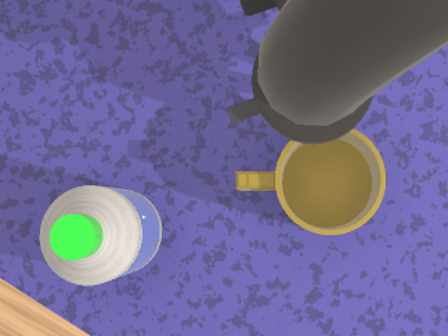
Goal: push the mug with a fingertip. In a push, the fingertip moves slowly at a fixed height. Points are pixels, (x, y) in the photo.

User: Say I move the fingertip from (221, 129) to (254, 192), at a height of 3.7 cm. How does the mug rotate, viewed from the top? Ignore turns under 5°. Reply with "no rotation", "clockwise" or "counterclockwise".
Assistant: counterclockwise
